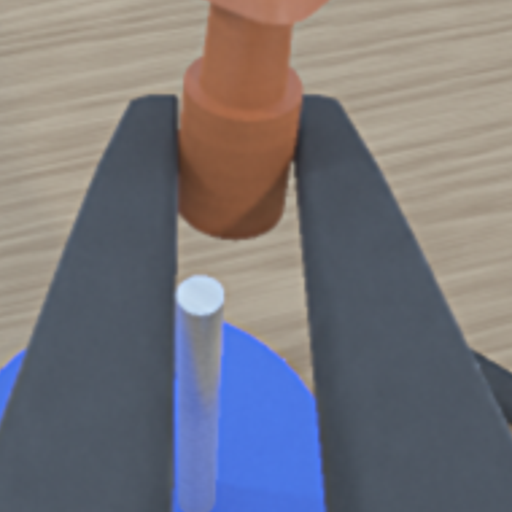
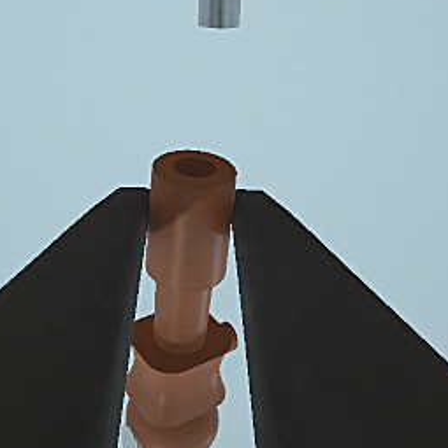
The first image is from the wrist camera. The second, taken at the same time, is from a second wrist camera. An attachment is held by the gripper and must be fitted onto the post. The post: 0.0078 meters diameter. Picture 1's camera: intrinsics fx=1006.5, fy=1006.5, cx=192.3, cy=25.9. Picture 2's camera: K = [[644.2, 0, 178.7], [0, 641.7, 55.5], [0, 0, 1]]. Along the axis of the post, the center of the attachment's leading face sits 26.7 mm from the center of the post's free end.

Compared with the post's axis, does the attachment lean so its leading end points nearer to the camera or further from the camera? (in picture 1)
nearer
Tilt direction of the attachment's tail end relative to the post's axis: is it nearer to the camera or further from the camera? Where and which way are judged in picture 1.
further
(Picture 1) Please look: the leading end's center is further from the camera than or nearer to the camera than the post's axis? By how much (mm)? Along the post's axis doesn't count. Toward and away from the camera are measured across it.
3.7 mm nearer
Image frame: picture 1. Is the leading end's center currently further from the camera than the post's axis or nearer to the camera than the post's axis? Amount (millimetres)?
3.7 mm nearer
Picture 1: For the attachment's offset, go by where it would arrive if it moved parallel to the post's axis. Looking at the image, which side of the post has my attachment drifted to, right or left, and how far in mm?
Right, 4.0 mm
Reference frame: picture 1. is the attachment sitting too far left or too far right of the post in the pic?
too far right
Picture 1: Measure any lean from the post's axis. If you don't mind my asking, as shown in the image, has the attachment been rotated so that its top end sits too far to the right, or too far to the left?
Its top end sits 3° too far to the right.
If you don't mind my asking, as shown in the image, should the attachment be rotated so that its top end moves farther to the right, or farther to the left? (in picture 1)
Its top end should move 3° farther to the left.
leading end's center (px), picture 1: (229, 201)
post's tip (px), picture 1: (200, 295)
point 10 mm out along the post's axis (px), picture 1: (201, 255)
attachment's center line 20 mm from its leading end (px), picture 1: (242, 93)
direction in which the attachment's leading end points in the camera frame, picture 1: [-0.07, 0.83, 0.55]
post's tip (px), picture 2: (218, 25)
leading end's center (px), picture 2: (194, 167)
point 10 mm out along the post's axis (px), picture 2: (217, 77)
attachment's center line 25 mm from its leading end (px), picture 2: (184, 280)
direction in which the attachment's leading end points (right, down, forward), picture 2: [0.07, -0.96, -0.27]
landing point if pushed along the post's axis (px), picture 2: (198, 28)
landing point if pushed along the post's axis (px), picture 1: (224, 314)
